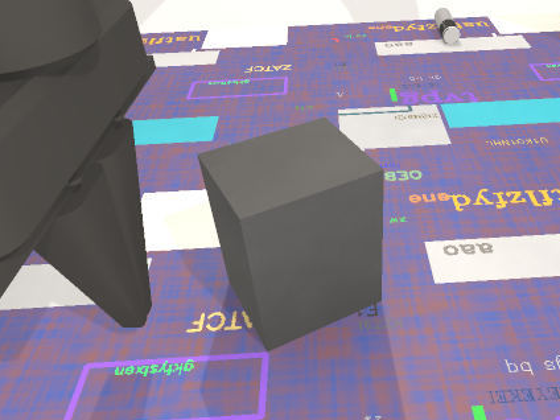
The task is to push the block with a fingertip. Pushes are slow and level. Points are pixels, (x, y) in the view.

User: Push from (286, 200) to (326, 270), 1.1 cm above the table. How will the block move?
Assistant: It slides, and turns clockwise by about 40° (seen from above).
